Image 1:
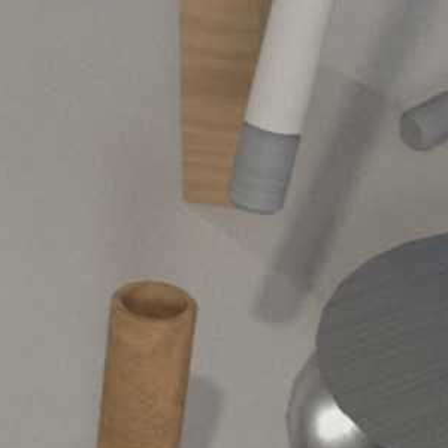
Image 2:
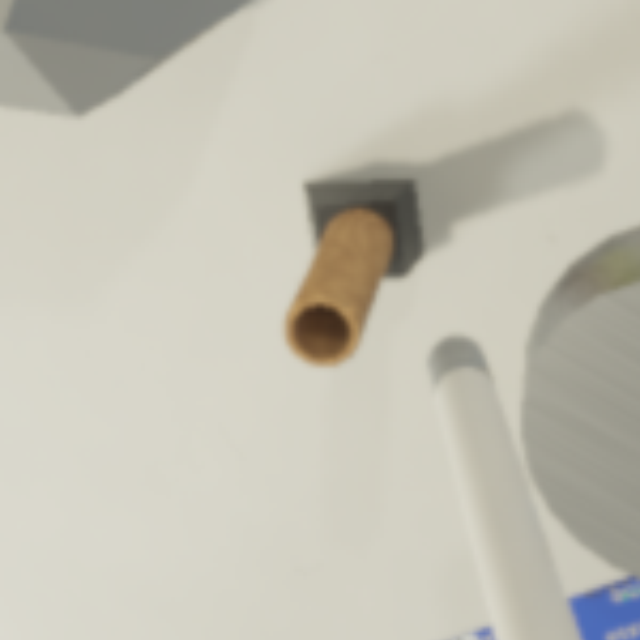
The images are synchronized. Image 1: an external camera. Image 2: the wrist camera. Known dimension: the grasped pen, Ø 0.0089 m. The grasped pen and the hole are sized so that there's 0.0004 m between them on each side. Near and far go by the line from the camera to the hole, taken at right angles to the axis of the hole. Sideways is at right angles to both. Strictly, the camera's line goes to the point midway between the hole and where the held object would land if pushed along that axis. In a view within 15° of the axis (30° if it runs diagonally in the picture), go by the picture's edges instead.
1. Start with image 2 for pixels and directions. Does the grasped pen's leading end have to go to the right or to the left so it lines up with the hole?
Left
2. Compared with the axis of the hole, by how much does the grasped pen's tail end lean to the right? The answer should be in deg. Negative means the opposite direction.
11
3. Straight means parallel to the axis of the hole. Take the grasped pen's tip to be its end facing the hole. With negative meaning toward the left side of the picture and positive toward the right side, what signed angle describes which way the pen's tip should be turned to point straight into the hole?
+11°
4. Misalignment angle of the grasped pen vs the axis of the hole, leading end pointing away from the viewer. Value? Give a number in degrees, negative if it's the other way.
4
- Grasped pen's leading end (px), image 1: (252, 206)
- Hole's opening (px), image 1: (154, 301)
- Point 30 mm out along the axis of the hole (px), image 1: (175, 112)
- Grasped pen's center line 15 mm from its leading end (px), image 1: (276, 111)
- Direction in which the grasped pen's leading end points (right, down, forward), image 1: [-0.21, 0.90, 0.37]
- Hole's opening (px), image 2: (321, 332)
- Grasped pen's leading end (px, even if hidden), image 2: (455, 359)
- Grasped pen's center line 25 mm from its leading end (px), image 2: (476, 432)
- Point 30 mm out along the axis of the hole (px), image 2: (286, 418)
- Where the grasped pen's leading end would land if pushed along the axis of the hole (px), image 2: (459, 337)
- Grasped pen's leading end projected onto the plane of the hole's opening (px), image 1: (246, 253)
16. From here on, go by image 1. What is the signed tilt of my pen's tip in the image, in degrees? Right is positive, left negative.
-6°
